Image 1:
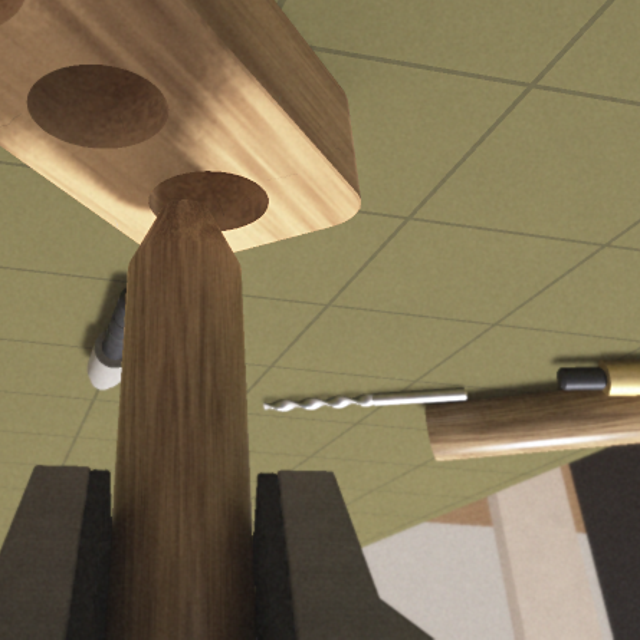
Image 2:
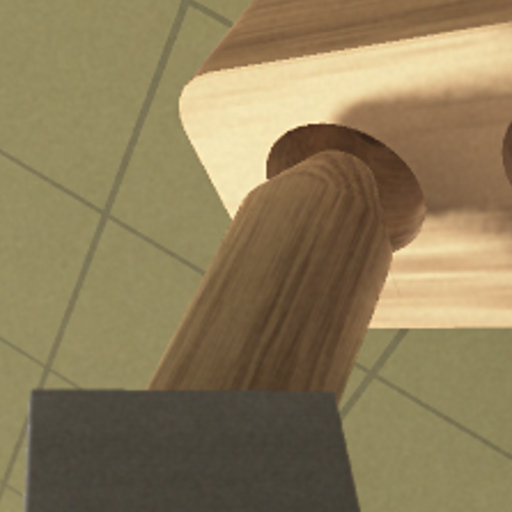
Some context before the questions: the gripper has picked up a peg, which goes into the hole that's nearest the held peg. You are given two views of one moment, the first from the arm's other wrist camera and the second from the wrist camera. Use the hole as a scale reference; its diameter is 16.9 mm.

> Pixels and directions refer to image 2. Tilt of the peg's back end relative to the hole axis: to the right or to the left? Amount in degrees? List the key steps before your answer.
Leading end at (340, 178)
20 mm back along its center line: (275, 324)
If it were straight, that would be at (259, 316)
The difference has a component of 17.5 px to the right
At about 11.59 px/mm, that's 17.5 / 11.59 = 1.5 mm
Its back end leans asin(1.5 / 20) = 4° that way, so its leading end points to the left
=> 4° right

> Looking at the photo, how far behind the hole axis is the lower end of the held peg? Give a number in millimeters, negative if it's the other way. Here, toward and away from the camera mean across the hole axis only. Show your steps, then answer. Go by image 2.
Image 2: leading end at (340, 178), hole at (343, 191)
Image 1: leading end at (185, 213), hole at (208, 203)
Let g be the gap along the axis, d the offset away from image 2's camera, and s the offset to the right in image 2
s ≈ -0.9 mm
In image 2 it looks -1.0 mm out along the axis: 0.71 g + 0.7 d = -1.0
In image 1 it looks -3.2 mm across the axis (right is positive): 0.97 d + 0.25 s = -3.2
Solving: g = 1.6 mm, d = -3.1 mm
=> -3.1
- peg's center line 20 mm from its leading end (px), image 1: (183, 350)
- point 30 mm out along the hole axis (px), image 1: (208, 425)
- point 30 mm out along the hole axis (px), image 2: (218, 408)
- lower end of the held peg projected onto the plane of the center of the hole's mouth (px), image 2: (346, 167)
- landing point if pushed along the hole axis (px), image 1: (185, 203)
